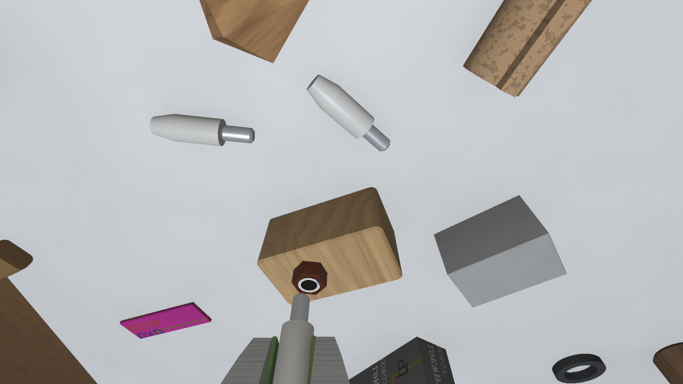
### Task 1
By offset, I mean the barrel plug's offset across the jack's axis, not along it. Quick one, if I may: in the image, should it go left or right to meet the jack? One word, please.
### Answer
right

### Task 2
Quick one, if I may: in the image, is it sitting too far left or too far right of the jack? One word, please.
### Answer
left

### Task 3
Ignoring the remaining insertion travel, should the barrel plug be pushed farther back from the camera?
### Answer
Yes.

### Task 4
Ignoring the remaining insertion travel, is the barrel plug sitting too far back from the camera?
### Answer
No.
